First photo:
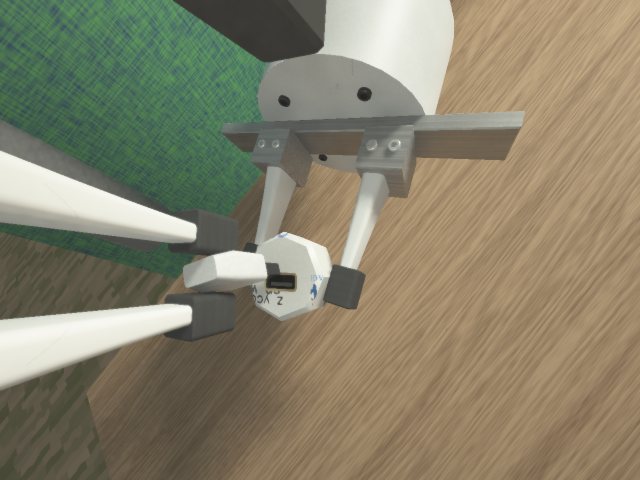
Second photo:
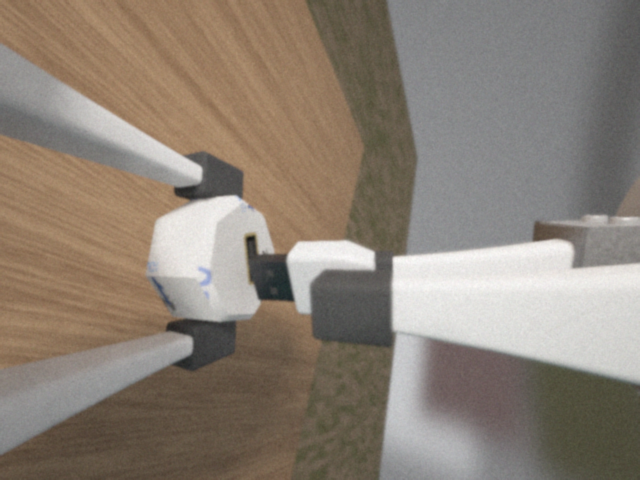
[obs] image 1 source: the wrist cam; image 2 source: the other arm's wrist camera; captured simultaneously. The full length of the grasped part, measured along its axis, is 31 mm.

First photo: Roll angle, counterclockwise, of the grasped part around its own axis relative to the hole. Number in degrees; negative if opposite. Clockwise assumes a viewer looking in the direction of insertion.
15.3
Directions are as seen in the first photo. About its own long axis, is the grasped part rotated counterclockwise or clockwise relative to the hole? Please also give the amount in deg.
Counterclockwise, 15.3°
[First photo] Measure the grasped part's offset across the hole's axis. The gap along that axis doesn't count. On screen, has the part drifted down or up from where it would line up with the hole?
Up
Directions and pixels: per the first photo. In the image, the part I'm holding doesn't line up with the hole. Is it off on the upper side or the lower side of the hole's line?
upper
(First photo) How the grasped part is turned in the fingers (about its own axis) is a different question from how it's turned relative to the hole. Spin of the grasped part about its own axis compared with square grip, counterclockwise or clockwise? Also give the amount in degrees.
Counterclockwise, 15.3°
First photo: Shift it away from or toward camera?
Toward
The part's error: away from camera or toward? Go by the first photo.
Away from the camera.
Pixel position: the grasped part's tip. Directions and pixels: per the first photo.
(266, 273)
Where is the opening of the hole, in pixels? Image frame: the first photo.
(280, 281)
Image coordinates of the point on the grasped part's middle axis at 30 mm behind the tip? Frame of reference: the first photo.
(201, 272)
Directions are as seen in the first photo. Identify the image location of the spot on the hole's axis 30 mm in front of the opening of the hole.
(220, 284)
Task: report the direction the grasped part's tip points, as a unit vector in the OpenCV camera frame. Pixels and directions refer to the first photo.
[0.42, 0.07, 0.91]
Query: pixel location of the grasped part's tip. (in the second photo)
(256, 277)
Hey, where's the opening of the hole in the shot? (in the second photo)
(252, 258)
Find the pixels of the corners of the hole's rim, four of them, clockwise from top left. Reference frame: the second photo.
(245, 236), (255, 234), (259, 277), (250, 283)
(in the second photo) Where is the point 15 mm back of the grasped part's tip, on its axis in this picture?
(309, 278)
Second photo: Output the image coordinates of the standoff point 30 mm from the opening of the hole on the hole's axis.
(361, 258)
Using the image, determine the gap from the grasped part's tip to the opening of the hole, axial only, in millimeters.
2.5 mm
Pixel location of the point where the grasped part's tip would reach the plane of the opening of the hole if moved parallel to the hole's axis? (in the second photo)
(248, 276)
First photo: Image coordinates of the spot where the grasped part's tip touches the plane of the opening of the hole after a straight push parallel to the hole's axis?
(270, 273)
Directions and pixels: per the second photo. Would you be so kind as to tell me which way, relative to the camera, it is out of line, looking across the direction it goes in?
Toward the camera
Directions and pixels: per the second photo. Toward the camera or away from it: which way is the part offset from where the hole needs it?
Toward
